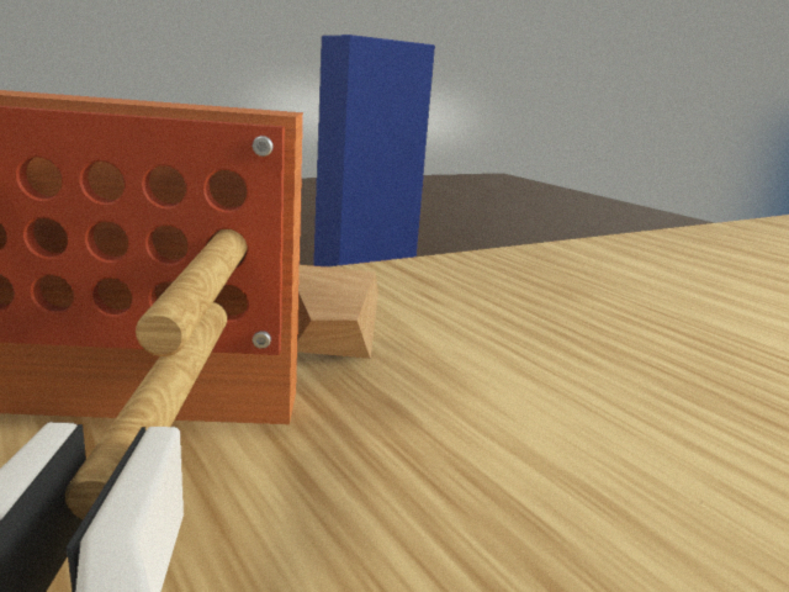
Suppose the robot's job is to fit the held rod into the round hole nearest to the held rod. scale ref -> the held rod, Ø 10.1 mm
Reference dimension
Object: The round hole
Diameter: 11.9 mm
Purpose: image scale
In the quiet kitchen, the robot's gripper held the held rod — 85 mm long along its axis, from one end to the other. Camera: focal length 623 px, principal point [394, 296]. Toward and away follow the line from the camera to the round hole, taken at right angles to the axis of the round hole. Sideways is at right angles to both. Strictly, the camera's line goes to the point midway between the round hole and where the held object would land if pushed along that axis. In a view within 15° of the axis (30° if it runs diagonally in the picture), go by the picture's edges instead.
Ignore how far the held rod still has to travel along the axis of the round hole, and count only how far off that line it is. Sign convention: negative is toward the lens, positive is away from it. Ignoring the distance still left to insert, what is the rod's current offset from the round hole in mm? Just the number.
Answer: 2.2
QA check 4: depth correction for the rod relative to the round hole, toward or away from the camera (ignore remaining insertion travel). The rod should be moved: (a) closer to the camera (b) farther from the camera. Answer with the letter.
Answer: a
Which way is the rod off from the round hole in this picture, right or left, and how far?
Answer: Left, 2.4 mm
